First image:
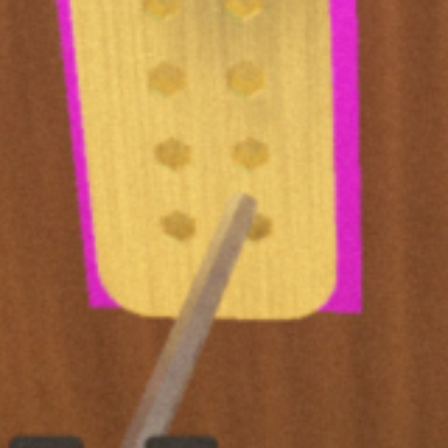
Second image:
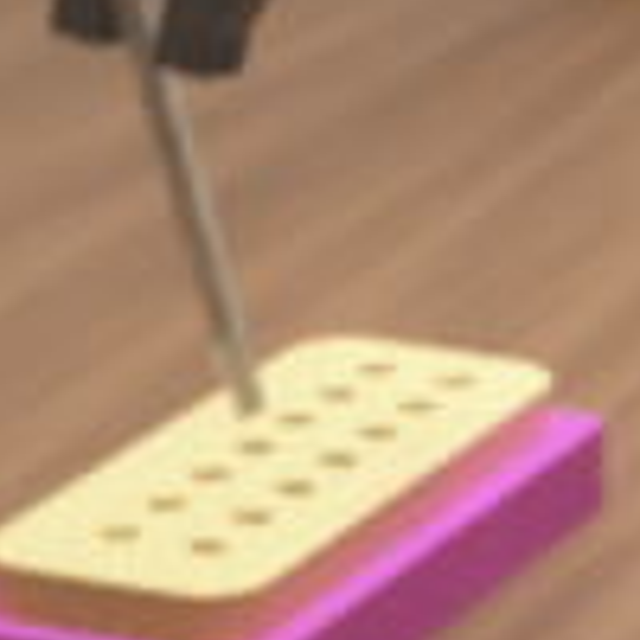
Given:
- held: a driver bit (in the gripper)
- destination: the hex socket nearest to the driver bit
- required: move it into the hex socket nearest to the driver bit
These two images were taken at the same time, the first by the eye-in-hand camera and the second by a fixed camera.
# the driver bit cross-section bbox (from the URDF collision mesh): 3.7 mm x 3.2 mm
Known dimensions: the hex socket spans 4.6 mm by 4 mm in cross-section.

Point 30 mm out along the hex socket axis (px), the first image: (232, 295)
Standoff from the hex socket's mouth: 11.2 mm
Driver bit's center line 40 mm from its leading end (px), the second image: (150, 64)
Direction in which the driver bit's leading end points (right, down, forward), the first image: [0.34, -0.52, 0.79]
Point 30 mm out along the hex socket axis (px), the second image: (253, 242)
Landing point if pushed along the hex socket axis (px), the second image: (250, 516)
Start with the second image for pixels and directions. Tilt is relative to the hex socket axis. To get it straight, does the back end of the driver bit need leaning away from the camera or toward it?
Away from the camera
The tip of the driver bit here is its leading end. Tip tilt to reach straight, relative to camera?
4° toward the camera.
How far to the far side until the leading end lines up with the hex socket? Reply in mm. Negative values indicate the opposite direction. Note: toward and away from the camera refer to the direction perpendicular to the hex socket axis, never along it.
0.0
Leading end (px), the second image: (251, 415)
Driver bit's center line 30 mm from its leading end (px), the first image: (163, 395)
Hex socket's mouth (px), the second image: (250, 516)
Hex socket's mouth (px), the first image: (250, 156)
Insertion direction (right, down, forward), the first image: [0.14, -0.37, 0.92]
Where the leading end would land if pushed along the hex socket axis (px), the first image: (250, 156)
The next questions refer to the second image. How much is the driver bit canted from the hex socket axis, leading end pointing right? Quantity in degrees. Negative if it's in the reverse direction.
+16
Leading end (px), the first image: (244, 202)
